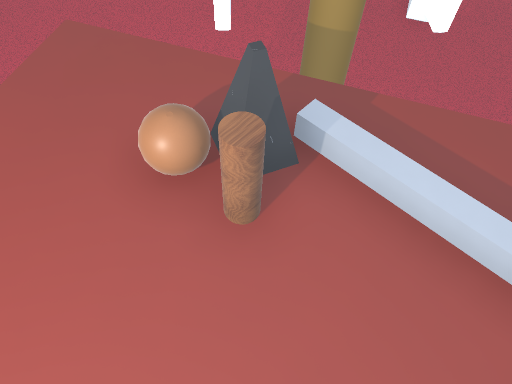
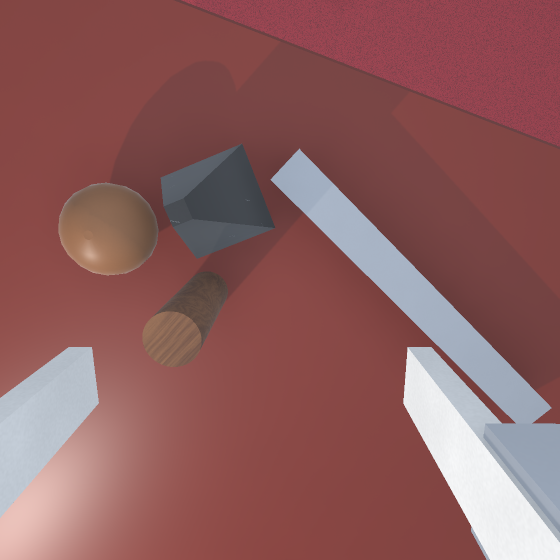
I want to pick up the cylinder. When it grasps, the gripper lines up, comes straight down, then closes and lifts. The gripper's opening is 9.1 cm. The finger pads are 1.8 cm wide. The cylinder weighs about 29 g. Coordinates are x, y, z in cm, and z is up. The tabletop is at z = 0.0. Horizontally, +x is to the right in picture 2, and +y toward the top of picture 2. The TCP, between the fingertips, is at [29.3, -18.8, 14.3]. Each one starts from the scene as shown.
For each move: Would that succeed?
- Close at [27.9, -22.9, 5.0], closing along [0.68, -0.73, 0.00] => No
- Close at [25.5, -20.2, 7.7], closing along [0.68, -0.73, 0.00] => Yes
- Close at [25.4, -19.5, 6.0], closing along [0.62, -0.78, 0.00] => Yes
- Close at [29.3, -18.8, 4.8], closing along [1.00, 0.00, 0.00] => No
